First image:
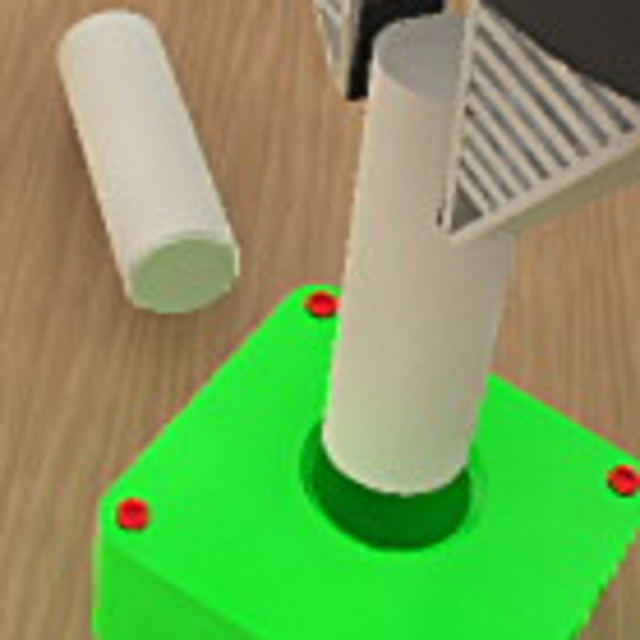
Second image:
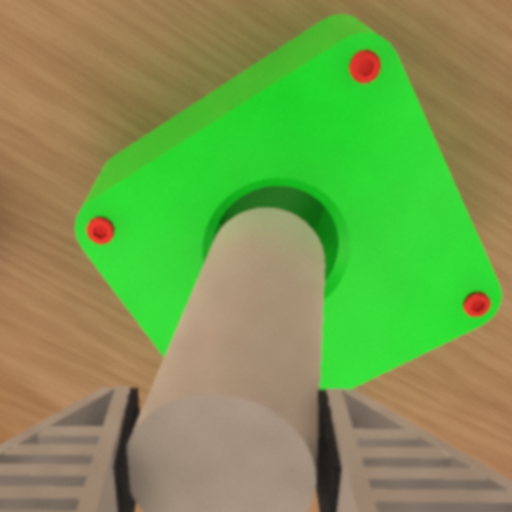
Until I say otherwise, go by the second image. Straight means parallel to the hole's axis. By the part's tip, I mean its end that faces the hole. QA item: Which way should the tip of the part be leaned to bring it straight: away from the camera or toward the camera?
The tip should be leaned 2° toward the camera.
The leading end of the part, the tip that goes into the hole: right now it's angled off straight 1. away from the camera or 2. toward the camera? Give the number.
1
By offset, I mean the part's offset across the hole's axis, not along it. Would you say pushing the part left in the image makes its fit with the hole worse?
Yes
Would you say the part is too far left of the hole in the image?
Yes
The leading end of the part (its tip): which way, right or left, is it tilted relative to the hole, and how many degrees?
Right, 7°
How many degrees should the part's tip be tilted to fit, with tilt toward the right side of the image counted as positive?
-7°
